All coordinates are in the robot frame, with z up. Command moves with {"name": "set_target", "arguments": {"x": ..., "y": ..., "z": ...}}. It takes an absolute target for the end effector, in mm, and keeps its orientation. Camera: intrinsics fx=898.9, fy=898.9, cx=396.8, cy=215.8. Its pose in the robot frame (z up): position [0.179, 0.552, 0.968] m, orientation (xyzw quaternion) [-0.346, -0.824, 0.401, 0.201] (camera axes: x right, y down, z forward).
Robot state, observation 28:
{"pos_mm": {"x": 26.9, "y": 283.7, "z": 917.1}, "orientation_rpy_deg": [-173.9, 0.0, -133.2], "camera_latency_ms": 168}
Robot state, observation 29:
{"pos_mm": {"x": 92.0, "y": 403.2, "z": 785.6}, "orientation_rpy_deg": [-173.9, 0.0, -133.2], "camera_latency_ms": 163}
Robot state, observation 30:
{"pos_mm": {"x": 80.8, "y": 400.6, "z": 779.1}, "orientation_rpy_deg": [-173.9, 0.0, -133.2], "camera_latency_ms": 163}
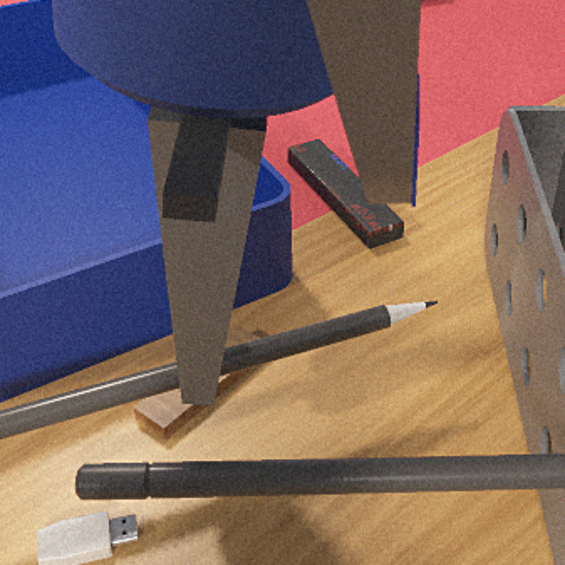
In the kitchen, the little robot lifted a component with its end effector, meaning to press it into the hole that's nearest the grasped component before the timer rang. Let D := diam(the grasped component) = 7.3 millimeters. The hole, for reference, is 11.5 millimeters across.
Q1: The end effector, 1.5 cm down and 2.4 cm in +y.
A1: {"name": "set_target", "arguments": {"x": 80.8, "y": 424.6, "z": 764.1}}
